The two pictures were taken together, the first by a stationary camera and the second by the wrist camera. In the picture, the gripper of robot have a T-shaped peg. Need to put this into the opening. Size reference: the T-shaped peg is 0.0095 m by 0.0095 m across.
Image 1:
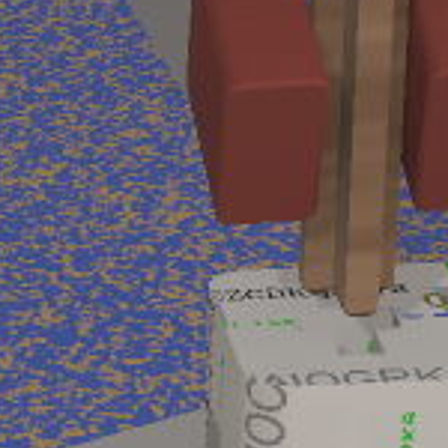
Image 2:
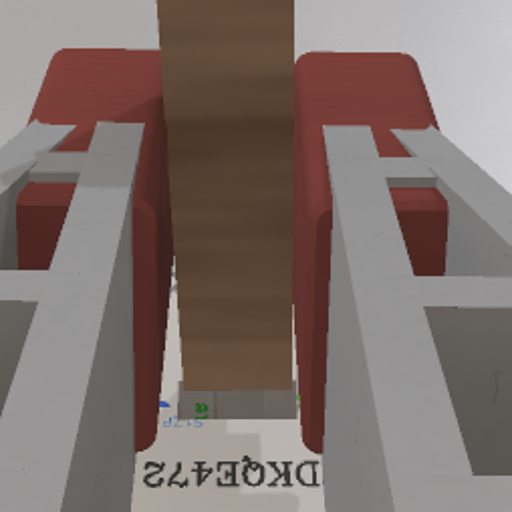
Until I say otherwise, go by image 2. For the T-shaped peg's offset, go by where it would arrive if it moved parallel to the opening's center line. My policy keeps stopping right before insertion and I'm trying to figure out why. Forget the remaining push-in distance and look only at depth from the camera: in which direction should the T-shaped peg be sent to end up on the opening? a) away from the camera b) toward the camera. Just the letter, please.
a
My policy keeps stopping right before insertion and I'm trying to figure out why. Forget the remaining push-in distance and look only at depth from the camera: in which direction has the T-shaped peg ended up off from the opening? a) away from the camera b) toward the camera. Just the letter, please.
b
